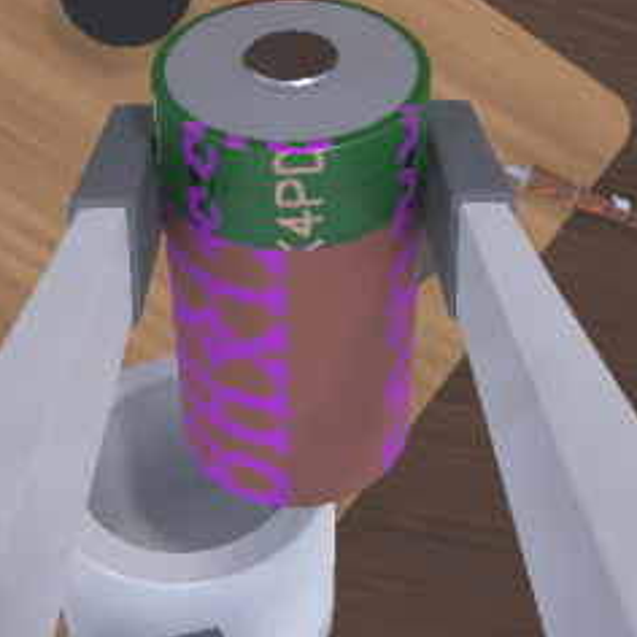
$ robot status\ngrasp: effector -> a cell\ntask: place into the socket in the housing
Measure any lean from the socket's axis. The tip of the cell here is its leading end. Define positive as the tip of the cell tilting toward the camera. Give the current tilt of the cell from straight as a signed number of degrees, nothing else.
-2
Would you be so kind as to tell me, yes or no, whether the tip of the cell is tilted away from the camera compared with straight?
Yes
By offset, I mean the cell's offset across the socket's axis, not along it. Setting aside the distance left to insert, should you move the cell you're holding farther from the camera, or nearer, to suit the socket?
Farther
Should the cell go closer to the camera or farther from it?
Farther
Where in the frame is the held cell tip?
(296, 412)
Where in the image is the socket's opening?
(189, 456)
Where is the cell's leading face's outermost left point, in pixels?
(183, 420)
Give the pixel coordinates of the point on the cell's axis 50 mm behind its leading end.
(292, 138)
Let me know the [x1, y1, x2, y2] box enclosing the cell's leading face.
[183, 329, 409, 509]
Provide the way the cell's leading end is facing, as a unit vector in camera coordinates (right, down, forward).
[0.00, 0.83, 0.56]
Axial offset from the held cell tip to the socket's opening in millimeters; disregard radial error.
12.3 mm
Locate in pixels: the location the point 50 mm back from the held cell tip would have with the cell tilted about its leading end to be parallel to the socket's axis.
(292, 130)
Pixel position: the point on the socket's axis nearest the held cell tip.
(184, 399)
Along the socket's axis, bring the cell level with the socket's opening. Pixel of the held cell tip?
(297, 469)
